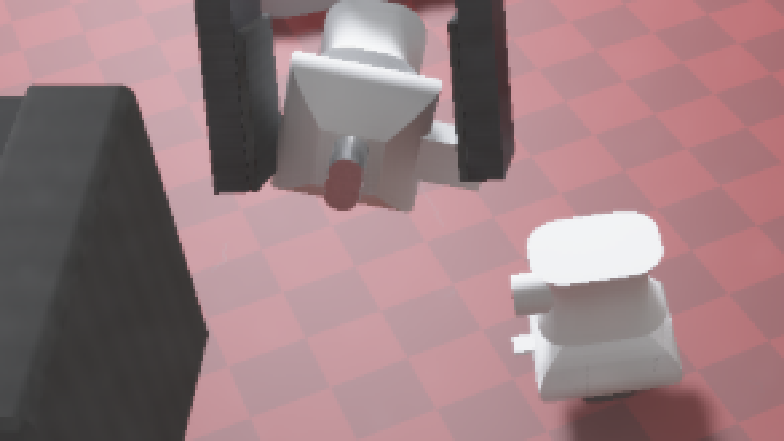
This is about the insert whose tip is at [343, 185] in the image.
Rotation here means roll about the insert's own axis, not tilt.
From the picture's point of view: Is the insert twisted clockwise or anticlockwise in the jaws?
Clockwise
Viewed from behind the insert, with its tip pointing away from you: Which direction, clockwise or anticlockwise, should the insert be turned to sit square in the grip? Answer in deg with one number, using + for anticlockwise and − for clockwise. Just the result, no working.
-17
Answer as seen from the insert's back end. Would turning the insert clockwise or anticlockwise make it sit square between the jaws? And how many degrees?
Clockwise, 17 degrees
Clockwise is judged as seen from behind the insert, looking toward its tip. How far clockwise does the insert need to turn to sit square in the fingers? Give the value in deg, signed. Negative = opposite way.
17
